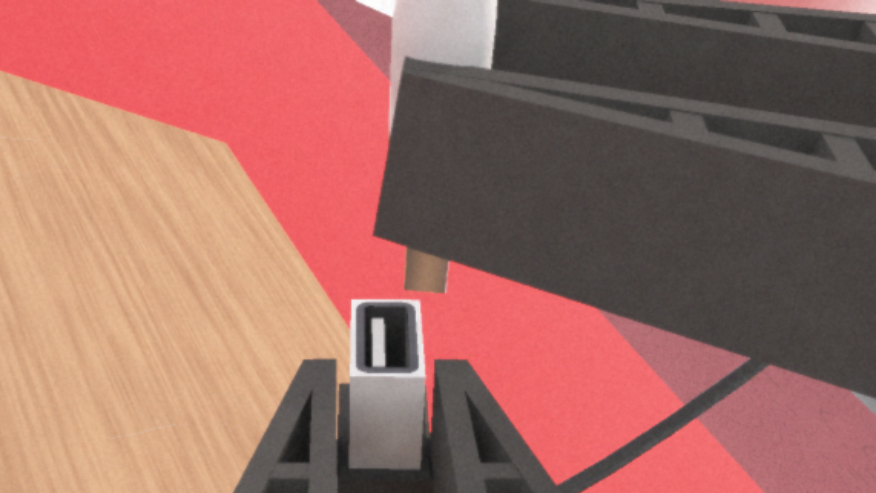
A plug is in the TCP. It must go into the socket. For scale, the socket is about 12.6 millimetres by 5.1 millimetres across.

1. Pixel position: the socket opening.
[386, 336]

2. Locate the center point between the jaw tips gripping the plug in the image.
[399, 96]

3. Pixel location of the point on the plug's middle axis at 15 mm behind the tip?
[437, 139]

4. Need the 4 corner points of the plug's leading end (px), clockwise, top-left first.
[412, 219], [452, 222], [446, 295], [403, 292]

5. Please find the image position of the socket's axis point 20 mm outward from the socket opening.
[391, 173]

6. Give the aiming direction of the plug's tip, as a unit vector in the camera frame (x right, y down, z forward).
[0.01, 0.68, 0.74]

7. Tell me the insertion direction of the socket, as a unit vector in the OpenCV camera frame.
[0.00, 0.81, 0.59]

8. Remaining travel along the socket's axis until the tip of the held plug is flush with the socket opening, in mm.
10.2 mm

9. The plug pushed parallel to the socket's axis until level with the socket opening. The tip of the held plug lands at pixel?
[424, 334]

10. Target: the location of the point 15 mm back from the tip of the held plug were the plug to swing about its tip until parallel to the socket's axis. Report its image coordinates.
[435, 125]

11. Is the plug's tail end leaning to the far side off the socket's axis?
No

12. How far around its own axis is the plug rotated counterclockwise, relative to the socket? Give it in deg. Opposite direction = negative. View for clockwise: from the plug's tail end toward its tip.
-6

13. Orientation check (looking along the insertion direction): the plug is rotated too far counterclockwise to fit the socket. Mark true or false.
False

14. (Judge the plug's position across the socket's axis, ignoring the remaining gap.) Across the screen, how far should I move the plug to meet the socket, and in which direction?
4.3 mm to the left

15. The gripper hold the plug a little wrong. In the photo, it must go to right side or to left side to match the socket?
Left side
